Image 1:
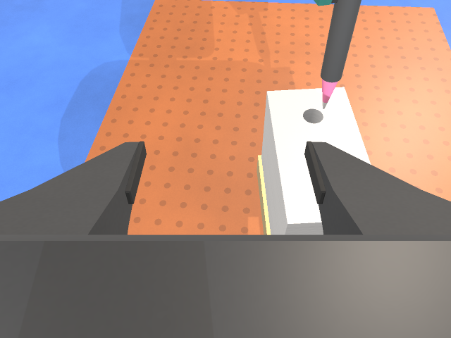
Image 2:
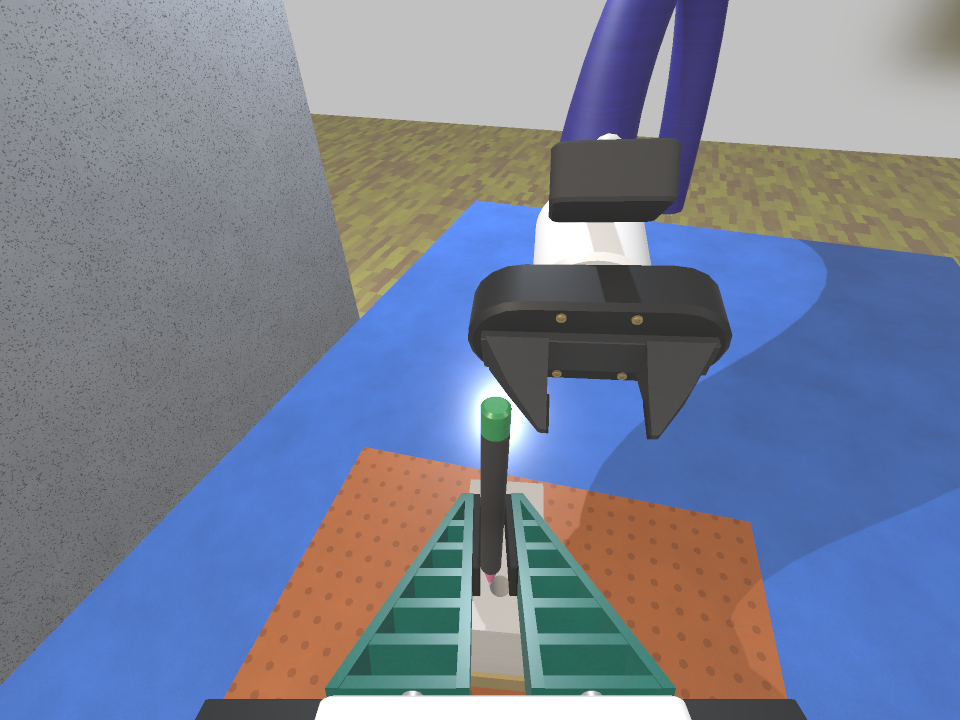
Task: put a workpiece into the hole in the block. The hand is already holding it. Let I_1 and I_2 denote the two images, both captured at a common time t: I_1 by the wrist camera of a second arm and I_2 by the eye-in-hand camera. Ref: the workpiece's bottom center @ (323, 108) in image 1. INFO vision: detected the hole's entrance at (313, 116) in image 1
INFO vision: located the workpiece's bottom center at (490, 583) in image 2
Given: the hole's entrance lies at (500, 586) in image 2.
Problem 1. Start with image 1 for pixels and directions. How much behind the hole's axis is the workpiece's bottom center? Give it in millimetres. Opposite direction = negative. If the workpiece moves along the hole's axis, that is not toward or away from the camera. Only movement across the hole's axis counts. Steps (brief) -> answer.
Image 1: bottom at (323, 108), hole at (313, 116)
Image 2: bottom at (490, 583), hole at (500, 586)
Let g be the gap along the axis, d the offset away from image 1's camera, and s the offset to the right in image 1
s ≈ 3.6 mm
In image 1 it looks 4.1 mm out along the axis: 0.71 g + 0.71 d - 0.01 s = 4.1
In image 2 it looks 0.7 mm out along the axis: 0.39 g - 0.84 d + 0.37 s = 0.7
Solving: g = 3.5 mm, d = 2.4 mm
=> 2.4

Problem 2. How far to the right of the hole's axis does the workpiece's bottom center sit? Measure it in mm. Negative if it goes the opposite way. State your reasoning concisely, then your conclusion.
Bottom at (323, 108), hole at (313, 116)
Gap along the axis ≈ 3.5 mm
Pushed straight in, it lands at (322, 114)
Its miss has a component of 8.2 px to the right
Scale that way ≈ 2.31 px/mm
Offset = 8.2 / 2.31 = 3.5 mm
=> 3.5

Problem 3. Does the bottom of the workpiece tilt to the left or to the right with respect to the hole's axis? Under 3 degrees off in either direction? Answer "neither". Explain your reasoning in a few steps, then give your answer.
Bottom at (323, 108)
30 mm back along its center line: (337, 49)
If it were straight, that would be at (339, 49)
The difference has a component of 2.6 px to the left
At about 2.81 px/mm, that's 2.6 / 2.81 = 0.9 mm
Its back end leans asin(0.9 / 30) = 2° that way, so its bottom points to the right
=> neither
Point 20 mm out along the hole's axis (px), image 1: (321, 80)
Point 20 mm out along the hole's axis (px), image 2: (500, 563)
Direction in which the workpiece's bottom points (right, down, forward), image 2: [0.00, 0.75, 0.66]
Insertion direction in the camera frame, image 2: [0.03, 0.76, 0.65]
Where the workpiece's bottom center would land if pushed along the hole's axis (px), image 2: (490, 587)

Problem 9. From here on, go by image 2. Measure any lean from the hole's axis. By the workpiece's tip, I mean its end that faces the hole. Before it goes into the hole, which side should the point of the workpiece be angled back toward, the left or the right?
It should be angled back toward the right.

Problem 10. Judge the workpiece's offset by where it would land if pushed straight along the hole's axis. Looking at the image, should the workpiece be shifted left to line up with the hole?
No
